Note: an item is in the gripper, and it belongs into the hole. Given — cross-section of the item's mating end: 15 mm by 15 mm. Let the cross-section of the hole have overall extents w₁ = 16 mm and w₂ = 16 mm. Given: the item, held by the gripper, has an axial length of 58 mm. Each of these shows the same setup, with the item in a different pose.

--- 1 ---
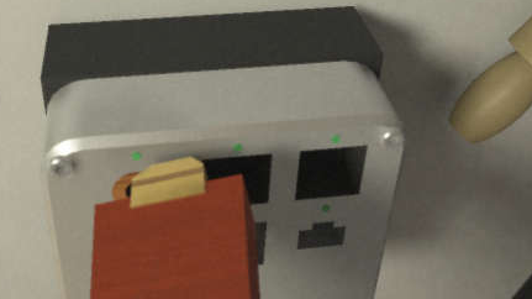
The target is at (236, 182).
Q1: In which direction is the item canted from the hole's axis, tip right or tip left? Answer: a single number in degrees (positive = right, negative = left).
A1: 4
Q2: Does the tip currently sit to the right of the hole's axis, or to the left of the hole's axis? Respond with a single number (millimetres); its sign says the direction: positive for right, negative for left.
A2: -13.1
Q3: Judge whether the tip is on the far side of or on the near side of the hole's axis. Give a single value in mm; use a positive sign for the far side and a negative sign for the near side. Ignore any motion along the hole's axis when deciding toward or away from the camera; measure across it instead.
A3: -7.6
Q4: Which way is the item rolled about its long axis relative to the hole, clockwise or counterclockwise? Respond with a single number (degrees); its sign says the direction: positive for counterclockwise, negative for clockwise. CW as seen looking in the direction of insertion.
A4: 13

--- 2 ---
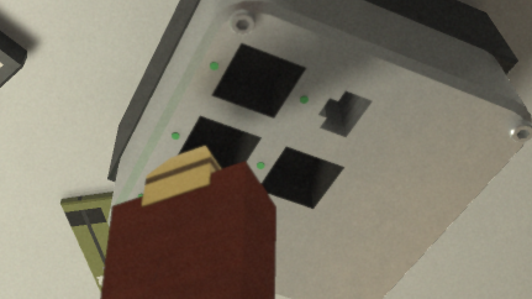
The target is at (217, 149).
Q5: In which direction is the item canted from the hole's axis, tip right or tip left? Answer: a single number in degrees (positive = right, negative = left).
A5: 1
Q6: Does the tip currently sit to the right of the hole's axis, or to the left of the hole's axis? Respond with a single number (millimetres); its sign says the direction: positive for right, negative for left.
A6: -4.5
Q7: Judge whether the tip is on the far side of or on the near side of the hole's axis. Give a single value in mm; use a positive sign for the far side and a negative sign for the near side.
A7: -6.9

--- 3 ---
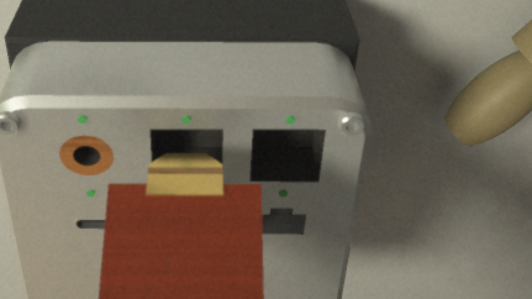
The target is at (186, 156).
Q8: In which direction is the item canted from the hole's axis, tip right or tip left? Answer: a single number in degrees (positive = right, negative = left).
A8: 0
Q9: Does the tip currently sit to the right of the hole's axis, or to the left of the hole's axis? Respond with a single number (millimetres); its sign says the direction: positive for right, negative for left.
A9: 0.0
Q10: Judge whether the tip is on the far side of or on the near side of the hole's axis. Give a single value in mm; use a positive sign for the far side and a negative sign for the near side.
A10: 0.0
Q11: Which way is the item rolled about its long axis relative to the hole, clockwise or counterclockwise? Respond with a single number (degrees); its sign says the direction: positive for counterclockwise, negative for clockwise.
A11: 0

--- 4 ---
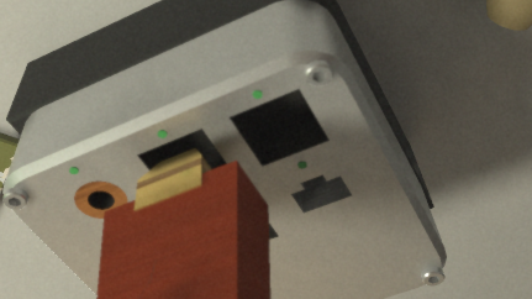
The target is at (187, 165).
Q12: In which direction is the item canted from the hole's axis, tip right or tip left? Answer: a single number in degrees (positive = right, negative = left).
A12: 0
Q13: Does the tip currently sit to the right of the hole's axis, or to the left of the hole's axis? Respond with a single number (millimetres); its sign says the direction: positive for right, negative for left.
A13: 0.1
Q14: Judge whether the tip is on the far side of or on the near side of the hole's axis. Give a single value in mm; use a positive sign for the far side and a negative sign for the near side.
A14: 0.3
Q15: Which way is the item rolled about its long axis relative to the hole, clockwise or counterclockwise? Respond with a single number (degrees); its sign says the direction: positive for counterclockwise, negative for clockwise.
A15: 0

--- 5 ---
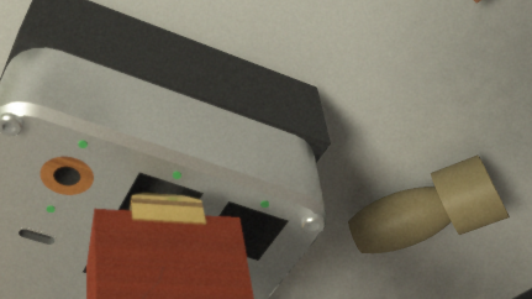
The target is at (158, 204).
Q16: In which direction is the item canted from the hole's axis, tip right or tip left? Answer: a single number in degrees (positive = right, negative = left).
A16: -6
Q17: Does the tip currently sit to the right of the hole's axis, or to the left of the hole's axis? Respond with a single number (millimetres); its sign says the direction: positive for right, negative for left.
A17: 0.5
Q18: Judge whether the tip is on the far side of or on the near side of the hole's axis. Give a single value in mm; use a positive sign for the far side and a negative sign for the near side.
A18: -2.8
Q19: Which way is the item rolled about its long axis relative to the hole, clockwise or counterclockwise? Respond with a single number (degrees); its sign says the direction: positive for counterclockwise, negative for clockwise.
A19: 15

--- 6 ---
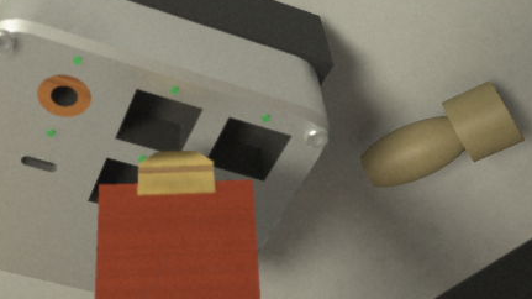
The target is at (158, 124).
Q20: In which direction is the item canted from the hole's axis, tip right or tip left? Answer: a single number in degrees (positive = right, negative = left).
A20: -3
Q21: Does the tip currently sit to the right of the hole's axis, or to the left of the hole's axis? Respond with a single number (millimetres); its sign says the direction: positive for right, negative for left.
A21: 4.6
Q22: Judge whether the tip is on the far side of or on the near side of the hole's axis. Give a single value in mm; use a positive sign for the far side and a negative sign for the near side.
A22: 1.9
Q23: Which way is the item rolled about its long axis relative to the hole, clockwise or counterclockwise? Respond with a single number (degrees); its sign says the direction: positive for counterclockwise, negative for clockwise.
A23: 21

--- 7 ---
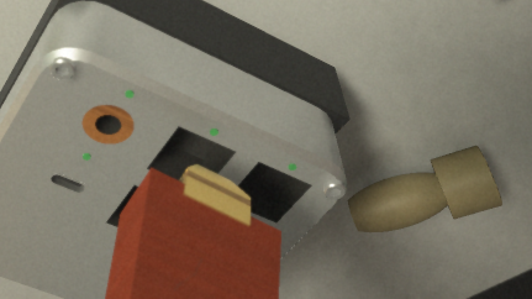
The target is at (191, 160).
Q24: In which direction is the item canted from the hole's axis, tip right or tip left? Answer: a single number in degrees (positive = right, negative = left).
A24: 5
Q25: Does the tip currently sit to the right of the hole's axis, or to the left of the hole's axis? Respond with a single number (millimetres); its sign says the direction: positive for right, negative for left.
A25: 3.2
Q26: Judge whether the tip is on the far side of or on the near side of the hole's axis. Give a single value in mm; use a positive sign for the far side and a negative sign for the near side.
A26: -4.8
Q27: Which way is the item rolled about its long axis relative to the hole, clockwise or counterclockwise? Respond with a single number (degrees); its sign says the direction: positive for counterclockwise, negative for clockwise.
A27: 2

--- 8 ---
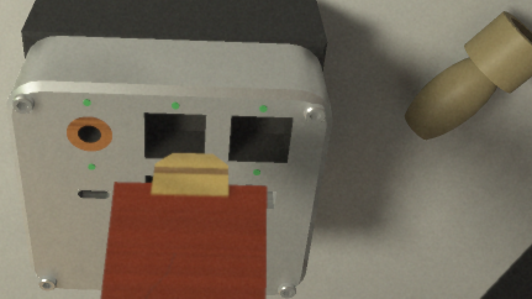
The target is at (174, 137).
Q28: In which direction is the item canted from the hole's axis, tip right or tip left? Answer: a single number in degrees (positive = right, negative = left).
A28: 1
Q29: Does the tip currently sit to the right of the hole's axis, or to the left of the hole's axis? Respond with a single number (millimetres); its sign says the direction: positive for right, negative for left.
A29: 4.8
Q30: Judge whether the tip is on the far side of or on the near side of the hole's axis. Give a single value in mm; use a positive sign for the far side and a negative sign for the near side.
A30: -14.1
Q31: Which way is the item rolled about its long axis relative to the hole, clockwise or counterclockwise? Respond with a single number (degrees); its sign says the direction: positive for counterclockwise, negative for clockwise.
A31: 2
